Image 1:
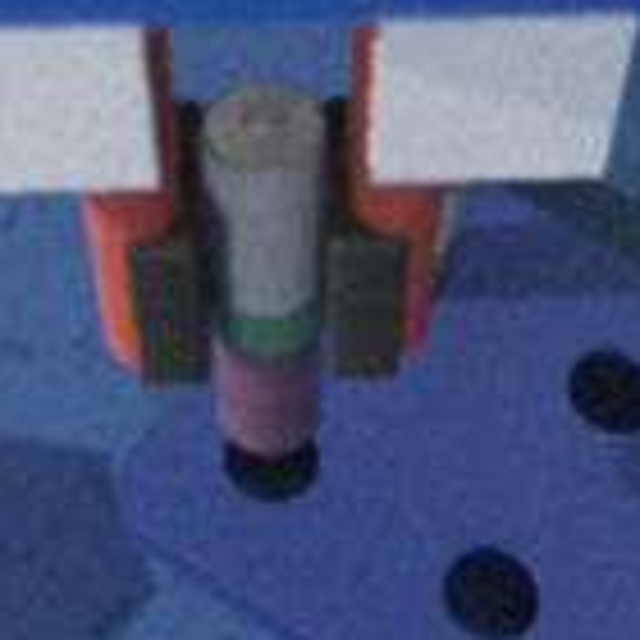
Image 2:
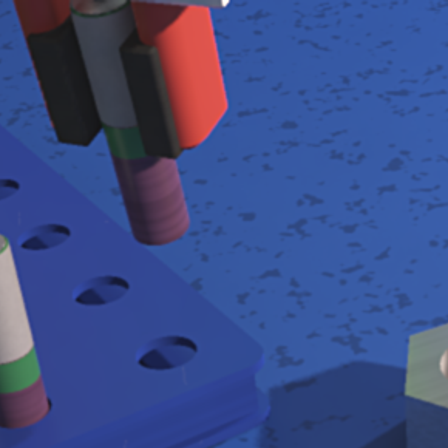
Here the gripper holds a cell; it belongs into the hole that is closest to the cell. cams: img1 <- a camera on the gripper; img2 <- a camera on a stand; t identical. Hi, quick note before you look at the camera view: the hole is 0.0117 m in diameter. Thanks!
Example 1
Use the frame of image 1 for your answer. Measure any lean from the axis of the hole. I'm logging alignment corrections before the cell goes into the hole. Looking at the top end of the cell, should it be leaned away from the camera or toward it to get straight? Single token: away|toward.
toward
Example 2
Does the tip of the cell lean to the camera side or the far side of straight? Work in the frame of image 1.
It leans to the camera side, by 11°.
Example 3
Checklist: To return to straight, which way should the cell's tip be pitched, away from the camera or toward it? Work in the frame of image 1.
The tip should be pitched 11° away from the camera.
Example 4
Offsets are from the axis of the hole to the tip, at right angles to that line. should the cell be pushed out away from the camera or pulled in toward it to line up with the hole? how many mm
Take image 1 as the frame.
pushed out away from the camera, 3.9 mm
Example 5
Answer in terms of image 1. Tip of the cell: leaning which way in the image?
Right
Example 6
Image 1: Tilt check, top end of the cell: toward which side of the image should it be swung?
Right
